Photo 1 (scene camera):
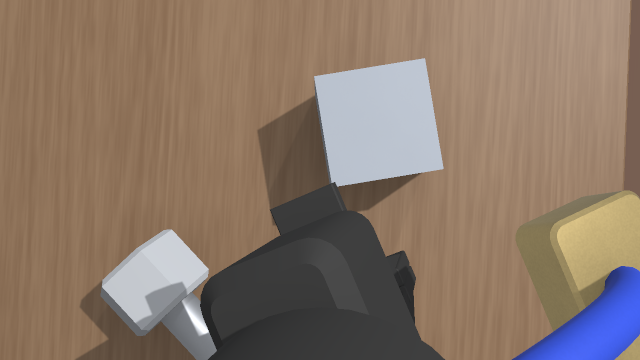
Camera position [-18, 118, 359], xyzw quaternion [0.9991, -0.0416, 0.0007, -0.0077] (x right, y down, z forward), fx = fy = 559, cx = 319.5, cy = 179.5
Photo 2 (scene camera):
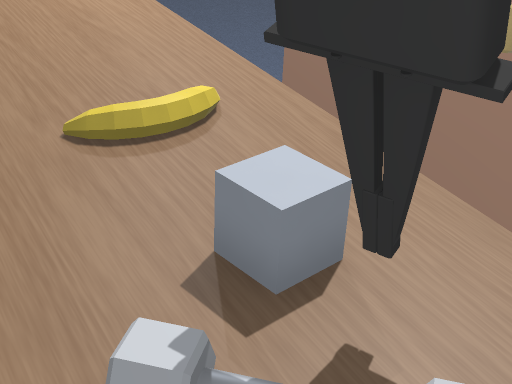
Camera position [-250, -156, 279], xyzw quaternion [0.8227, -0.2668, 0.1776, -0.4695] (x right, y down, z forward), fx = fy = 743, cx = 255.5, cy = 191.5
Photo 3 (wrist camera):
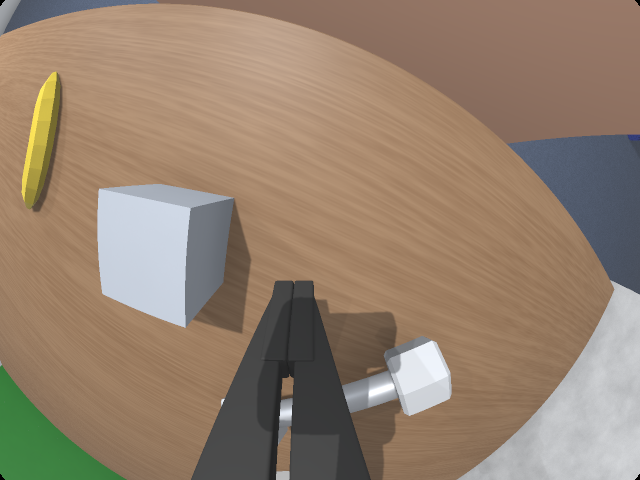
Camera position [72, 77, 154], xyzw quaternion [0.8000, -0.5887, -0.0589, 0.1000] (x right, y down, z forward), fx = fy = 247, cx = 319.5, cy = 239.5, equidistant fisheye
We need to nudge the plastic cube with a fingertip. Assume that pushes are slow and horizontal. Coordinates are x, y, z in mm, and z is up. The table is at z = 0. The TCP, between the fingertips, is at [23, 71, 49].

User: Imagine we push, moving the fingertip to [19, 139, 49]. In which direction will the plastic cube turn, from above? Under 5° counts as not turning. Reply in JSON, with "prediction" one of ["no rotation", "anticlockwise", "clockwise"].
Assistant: {"prediction": "no rotation"}

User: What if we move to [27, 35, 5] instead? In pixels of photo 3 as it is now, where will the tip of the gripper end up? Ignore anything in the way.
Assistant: [355, 270]

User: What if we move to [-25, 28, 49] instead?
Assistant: [344, 378]

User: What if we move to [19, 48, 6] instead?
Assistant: [331, 276]
